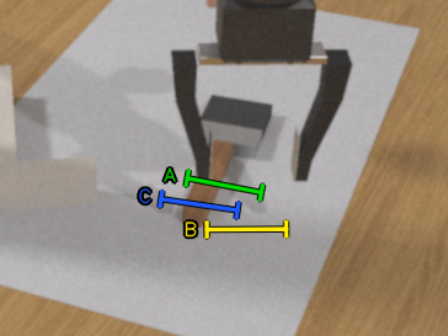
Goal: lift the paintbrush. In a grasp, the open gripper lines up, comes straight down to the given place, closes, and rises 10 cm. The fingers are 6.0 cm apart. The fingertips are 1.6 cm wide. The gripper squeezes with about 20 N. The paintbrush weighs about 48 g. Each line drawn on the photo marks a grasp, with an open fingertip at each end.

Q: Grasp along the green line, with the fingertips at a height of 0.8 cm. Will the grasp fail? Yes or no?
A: No
